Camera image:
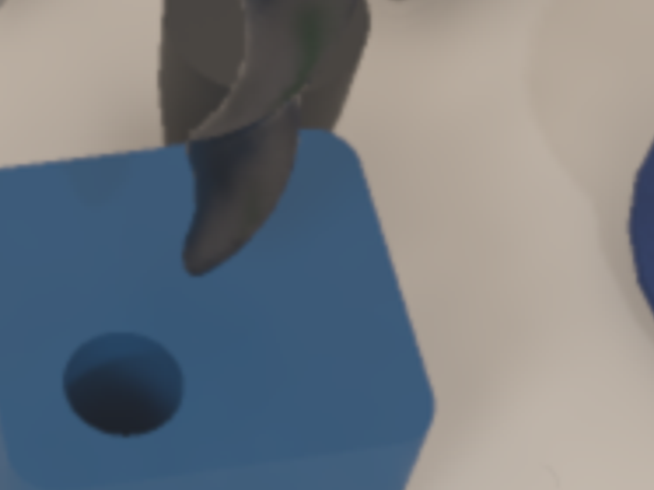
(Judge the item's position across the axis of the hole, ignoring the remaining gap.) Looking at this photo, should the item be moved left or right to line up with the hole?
It should be moved left.

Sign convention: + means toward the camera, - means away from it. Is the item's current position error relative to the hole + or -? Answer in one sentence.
The error is -.

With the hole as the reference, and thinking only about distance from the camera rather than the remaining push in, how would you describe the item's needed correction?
Closer to the camera

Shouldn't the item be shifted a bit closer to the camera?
Yes

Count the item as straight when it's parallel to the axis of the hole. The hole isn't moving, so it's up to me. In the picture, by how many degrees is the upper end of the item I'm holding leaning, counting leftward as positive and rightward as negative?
-4°

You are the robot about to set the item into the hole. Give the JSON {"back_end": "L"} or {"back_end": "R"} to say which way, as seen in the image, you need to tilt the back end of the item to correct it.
{"back_end": "L"}

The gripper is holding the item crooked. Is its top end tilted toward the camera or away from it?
toward

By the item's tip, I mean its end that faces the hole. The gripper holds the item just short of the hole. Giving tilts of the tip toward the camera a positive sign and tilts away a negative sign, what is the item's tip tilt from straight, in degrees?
-2°
